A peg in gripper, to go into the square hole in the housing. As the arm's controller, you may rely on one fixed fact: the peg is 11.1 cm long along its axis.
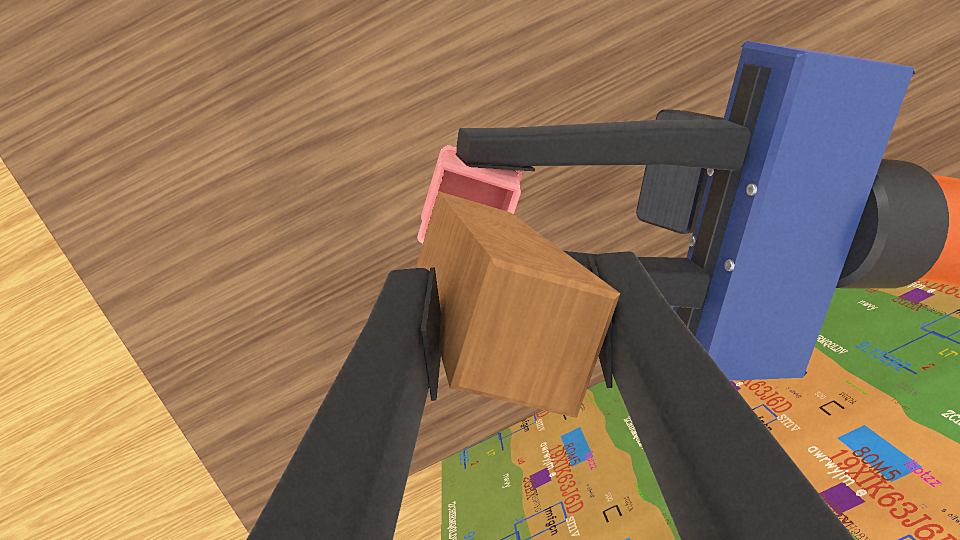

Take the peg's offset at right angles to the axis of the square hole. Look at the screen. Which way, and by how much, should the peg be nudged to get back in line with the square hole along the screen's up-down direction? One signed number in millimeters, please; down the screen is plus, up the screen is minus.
-3 mm
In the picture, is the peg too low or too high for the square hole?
It's too low in the picture.
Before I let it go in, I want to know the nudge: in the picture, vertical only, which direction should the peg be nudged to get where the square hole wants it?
Up
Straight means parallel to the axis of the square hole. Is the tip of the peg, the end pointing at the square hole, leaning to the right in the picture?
No
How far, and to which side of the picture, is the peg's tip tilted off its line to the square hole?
9° to the left
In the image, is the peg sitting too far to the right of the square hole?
No
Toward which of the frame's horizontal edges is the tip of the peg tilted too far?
Toward the bottom edge
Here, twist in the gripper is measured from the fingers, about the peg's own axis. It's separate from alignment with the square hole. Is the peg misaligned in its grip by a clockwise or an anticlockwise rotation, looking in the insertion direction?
Clockwise
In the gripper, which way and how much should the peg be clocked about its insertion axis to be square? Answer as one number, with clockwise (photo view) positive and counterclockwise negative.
-22°
